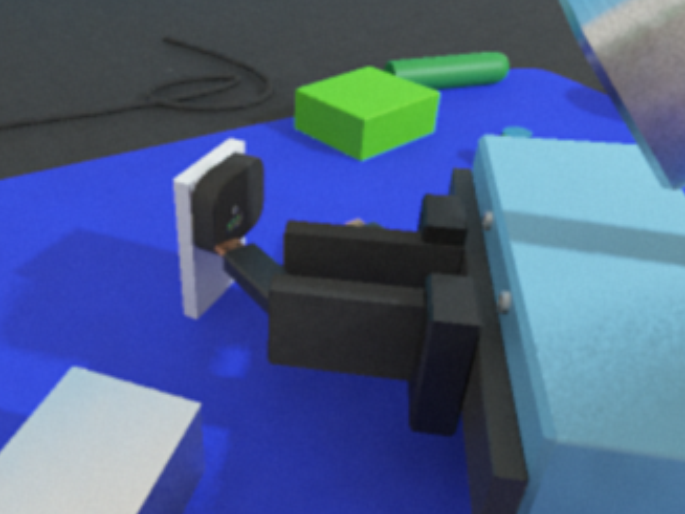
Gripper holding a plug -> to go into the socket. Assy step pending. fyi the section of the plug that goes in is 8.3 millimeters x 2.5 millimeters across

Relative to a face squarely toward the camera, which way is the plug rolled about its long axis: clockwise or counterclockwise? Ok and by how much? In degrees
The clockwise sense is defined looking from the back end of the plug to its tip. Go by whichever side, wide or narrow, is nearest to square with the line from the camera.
Can't tell exactly from this view: probably between 44 degrees clockwise and 9 degrees clockwise. I'd look again from closer, or from another side.

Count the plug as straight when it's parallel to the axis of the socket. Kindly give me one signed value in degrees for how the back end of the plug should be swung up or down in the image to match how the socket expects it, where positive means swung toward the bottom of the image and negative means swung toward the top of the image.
-17°

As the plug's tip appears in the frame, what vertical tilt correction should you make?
Tip tilted down

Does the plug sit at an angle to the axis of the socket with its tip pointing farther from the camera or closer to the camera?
farther

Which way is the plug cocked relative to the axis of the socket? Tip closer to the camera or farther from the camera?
farther

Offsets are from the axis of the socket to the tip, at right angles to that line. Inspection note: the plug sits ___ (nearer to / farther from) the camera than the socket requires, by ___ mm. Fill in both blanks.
Nearer to, 4.7 mm

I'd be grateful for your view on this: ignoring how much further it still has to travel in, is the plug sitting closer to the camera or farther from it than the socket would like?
closer

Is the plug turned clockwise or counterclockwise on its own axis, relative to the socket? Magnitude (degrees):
Unclear from this view: somewhere between 13 degrees clockwise and 22 degrees counterclockwise. A closer look or another angle would help.
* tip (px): (226, 244)
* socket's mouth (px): (234, 222)
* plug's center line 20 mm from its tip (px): (263, 279)
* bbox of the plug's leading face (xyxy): [214, 238, 238, 251]
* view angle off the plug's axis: 43 degrees
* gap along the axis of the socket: 0.20 cm
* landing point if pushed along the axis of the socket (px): (221, 242)
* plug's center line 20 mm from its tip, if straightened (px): (287, 264)
